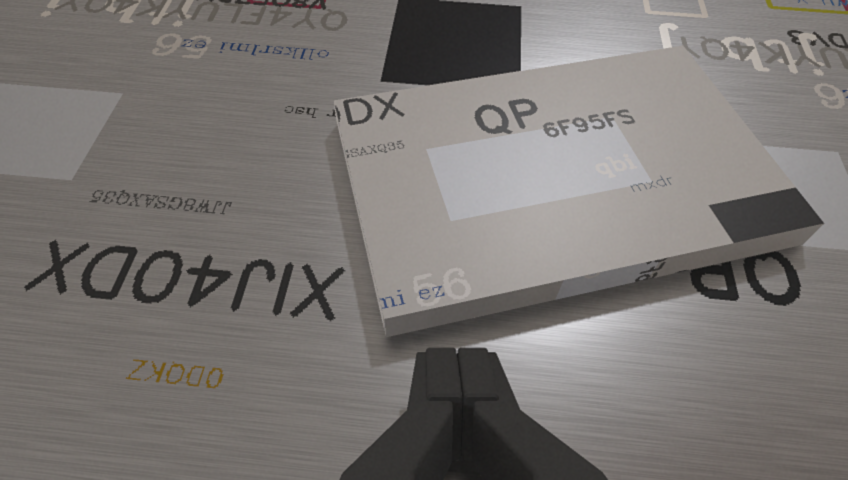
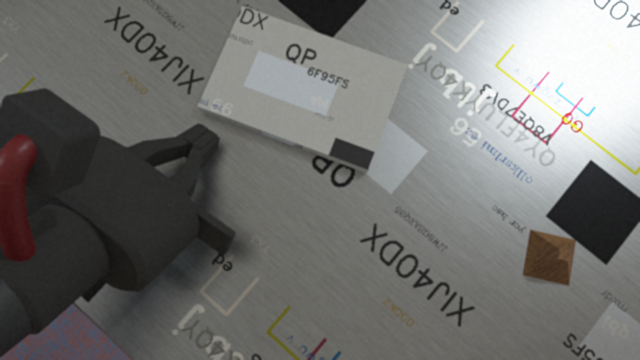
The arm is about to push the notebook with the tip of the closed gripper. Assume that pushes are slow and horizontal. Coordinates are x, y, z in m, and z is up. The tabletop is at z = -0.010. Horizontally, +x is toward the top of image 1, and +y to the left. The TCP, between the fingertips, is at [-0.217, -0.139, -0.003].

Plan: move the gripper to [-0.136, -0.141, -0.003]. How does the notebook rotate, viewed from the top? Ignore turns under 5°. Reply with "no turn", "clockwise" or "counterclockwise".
clockwise

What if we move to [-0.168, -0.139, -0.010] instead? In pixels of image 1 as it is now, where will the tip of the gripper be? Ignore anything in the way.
[449, 232]

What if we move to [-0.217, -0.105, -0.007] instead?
[322, 382]
